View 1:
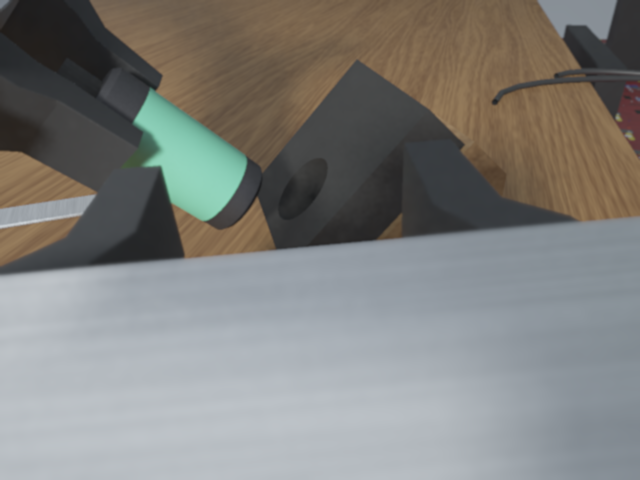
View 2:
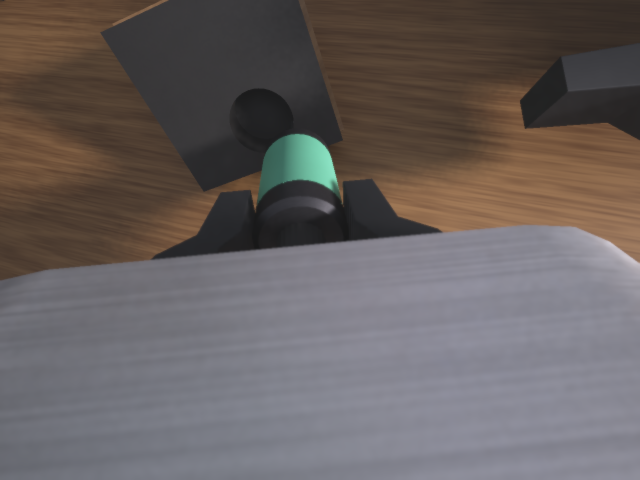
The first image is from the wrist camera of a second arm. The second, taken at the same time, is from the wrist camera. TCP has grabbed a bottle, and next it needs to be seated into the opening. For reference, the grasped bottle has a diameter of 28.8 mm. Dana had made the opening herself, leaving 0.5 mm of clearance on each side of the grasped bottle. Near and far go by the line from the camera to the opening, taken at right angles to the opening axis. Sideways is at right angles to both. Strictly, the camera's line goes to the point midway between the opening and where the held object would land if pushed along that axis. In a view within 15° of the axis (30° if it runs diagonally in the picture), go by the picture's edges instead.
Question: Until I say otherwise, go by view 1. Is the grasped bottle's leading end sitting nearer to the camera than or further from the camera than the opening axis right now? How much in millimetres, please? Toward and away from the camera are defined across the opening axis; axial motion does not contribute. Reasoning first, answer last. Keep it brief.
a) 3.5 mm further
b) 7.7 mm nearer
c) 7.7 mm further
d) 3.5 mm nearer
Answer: View 1: leading end at (241, 199), opening at (302, 188)
View 2: leading end at (297, 159), opening at (261, 122)
Let g be the gap along the axis, d the offset away from view 1's camera, and s the offset downward in view 1
s ≈ 16.9 mm
In view 1 it looks 16.2 mm out along the axis: 0.9 g + 0.43 d - 0.02 s = 16.2
In view 2 it looks 18.1 mm across the axis (right is positive): -0.62 d + 0.79 s = 18.1
Solving: g = 22.0 mm, d = -7.7 mm
So: b
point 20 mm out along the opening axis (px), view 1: (264, 161)
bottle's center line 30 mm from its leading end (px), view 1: (172, 154)
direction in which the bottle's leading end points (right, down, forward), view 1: [0.72, 0.48, 0.51]
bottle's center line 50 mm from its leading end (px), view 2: (300, 223)
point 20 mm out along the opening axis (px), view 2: (258, 137)
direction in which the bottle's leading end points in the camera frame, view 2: [-0.07, -0.60, 0.80]
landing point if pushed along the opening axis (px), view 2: (296, 141)
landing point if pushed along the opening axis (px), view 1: (285, 228)
